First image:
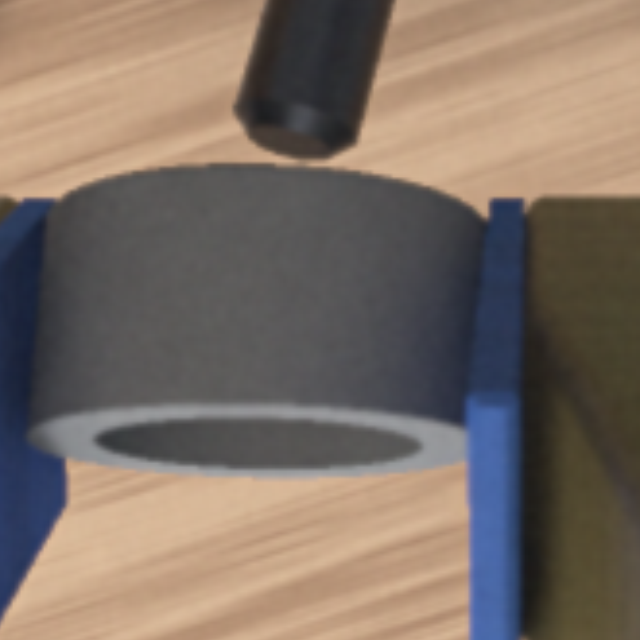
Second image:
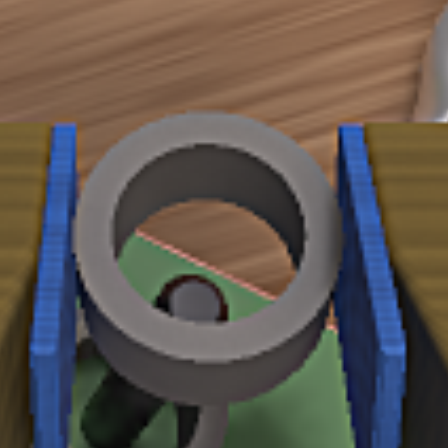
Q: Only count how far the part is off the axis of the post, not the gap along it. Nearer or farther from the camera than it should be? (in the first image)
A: farther
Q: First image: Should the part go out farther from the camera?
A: No
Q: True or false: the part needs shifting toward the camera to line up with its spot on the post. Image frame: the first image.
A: True
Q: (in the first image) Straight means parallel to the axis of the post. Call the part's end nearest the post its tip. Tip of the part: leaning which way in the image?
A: Left
